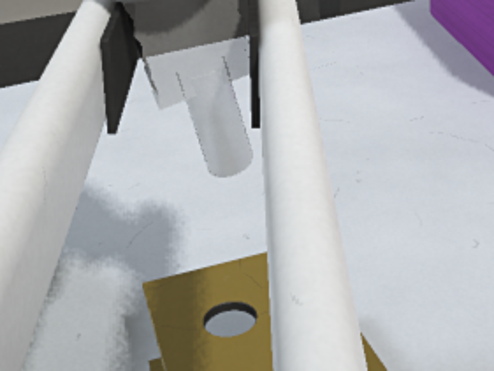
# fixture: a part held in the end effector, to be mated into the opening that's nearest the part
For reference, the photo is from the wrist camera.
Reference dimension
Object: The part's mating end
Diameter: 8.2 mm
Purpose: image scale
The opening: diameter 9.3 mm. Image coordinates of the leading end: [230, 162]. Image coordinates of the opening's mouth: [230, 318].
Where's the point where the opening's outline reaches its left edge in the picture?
[203, 321]
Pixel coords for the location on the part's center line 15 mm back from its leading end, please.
[207, 87]
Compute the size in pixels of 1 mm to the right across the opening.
5.7
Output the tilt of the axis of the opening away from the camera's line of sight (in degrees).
56
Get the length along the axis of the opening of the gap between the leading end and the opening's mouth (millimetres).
28.6
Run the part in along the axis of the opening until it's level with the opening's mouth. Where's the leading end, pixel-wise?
[241, 317]
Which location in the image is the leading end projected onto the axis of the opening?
[219, 163]
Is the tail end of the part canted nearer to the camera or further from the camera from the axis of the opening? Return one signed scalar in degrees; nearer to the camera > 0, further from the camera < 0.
10
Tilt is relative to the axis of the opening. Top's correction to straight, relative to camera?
10° away from the camera.
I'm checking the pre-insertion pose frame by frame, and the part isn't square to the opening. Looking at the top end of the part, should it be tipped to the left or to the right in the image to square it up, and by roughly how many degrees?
To the right, about 12°
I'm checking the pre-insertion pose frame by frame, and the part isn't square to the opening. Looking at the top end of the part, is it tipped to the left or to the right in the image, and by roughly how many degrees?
To the left, about 12°
